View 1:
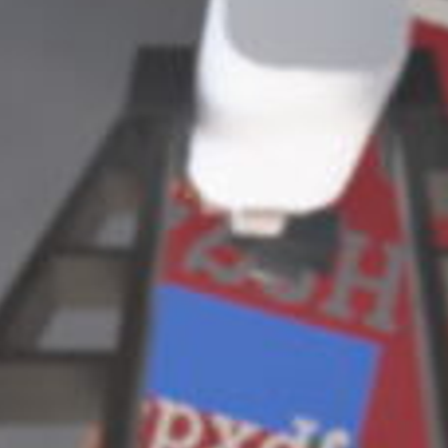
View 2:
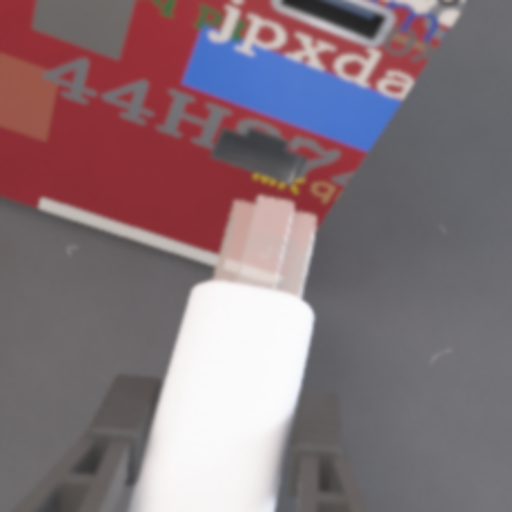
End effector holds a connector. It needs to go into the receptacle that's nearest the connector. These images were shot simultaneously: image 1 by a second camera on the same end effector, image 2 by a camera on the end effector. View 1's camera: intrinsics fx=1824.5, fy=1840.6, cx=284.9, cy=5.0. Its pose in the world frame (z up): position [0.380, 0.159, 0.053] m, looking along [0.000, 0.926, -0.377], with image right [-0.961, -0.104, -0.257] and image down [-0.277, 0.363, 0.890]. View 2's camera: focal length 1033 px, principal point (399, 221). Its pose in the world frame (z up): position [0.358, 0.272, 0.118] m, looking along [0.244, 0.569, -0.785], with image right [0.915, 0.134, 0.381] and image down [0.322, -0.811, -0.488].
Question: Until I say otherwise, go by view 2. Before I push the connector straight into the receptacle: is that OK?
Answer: Not yet. Turn the connector 15° clockwise, as seen from its tail end. Shift the connector 4.6 mm left and 2.4 mm toward the camera. Then push it straight in.
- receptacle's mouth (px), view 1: (286, 230)
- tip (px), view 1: (255, 184)
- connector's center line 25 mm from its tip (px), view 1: (278, 116)
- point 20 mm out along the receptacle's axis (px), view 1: (306, 182)
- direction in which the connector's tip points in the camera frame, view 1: [-0.10, 0.36, 0.93]
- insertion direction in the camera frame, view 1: [-0.10, 0.36, 0.93]
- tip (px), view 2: (275, 220)
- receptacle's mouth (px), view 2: (258, 157)
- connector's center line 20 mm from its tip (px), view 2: (244, 342)
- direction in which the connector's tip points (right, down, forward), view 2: [0.13, -0.81, 0.57]
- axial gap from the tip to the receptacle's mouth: 8.3 mm
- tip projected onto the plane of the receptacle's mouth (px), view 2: (286, 174)
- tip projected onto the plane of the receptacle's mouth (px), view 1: (249, 204)

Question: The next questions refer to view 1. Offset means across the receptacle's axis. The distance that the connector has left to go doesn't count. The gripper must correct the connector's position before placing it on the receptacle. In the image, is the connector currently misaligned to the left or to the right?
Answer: To the left

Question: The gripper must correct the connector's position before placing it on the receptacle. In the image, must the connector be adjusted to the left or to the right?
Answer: To the right
